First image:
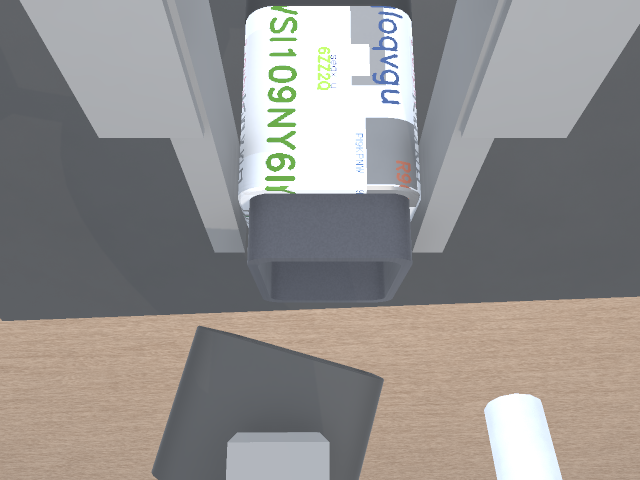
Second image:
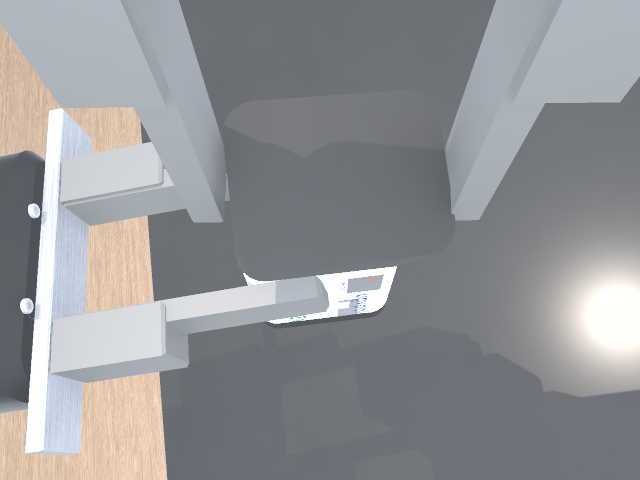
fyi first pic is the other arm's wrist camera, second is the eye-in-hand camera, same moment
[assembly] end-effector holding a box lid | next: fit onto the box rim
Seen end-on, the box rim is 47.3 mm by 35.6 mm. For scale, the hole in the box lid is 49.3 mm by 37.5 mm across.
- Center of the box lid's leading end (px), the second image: [323, 203]
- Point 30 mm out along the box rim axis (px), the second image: [313, 155]
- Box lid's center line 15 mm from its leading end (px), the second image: [331, 191]
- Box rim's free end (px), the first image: [328, 283]
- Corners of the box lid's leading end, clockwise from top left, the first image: [189, 323], [235, 333], [372, 373], [387, 379]
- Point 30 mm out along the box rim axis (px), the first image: [329, 411]
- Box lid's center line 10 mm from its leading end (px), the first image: [284, 393]
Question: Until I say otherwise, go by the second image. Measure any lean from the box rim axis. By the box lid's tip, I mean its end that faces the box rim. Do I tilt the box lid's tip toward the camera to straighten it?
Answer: Yes.
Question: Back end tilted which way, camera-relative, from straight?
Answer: Toward the camera.
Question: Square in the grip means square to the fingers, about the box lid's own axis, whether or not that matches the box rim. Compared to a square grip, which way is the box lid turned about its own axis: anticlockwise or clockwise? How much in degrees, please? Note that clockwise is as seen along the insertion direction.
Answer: 7° anticlockwise
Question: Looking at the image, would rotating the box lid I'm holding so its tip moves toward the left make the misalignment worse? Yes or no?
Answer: Yes
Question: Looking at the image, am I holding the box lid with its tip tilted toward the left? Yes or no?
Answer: Yes
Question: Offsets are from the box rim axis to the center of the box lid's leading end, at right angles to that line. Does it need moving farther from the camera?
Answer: Yes.
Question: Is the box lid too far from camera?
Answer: No
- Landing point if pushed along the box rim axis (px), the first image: [297, 285]
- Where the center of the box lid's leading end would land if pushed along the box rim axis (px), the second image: [324, 226]
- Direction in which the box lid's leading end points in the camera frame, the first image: [0.27, -0.95, 0.18]
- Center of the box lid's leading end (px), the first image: [296, 352]
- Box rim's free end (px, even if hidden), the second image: [316, 205]
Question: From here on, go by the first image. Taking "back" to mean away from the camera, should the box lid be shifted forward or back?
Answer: forward
